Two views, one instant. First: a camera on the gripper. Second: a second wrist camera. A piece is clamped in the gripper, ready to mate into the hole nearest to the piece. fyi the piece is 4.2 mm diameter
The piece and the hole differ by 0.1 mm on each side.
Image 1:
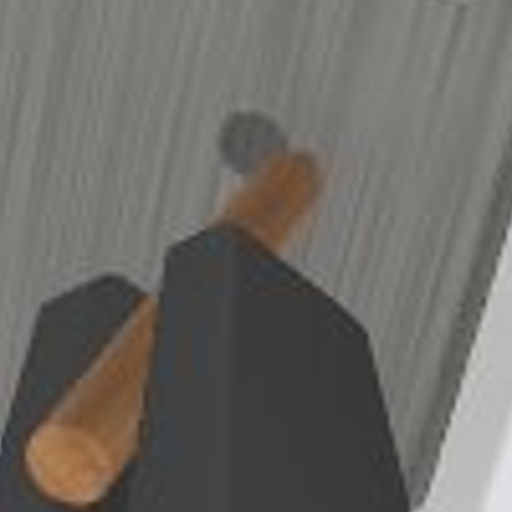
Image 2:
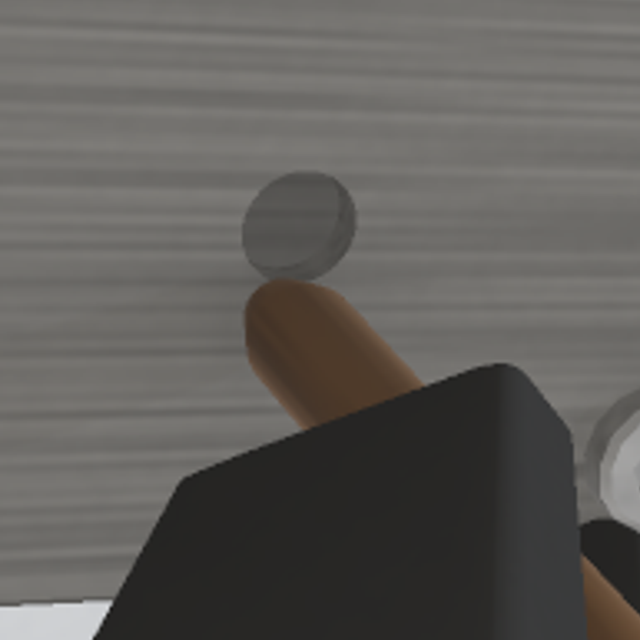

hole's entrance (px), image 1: (252, 145)
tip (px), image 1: (299, 170)
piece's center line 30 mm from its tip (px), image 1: (110, 411)
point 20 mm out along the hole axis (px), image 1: (123, 282)
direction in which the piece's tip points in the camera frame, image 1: [0.34, -0.42, 0.84]
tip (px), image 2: (278, 311)
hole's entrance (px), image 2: (299, 227)
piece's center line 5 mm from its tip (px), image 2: (326, 365)
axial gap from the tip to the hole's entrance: 0.0002 m
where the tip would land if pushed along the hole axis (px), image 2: (277, 310)
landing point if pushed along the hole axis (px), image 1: (300, 169)
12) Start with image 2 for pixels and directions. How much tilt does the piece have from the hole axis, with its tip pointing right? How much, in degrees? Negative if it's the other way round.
1
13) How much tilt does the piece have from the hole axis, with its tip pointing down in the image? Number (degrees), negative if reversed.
-1
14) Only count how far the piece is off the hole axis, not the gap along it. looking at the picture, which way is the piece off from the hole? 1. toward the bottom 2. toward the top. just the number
1
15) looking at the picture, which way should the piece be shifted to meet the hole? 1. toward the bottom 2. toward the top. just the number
2
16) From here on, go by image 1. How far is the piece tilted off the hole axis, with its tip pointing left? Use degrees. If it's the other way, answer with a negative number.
1
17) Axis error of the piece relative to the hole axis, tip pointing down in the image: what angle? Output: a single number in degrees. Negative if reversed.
-1
